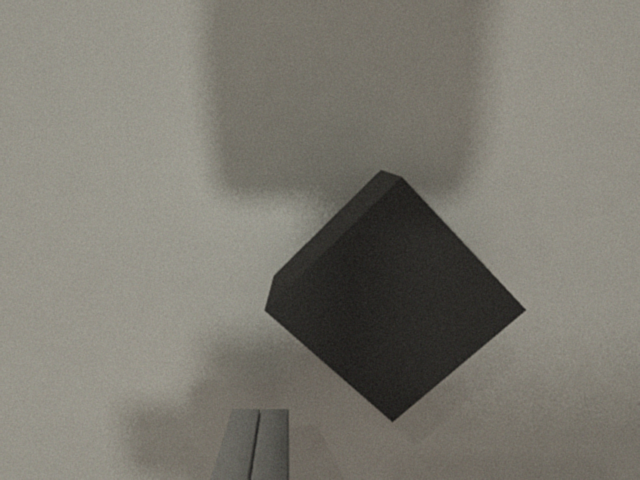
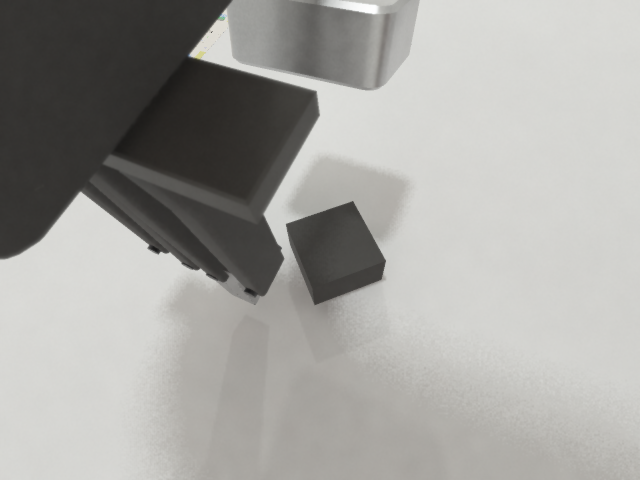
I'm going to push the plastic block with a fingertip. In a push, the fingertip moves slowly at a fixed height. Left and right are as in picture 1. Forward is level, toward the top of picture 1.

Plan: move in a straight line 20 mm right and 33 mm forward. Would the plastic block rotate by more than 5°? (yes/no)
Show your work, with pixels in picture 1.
The push goes from [261, 428] to [349, 299].
In picture 1, it goes mostly up.
The center of mass is at [386, 290].
The push's line passes left of the center of mass.
Pushing up, left of the center of mass, turns it clockwise.
Answer: yes

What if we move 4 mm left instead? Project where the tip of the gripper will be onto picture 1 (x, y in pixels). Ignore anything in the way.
[243, 428]
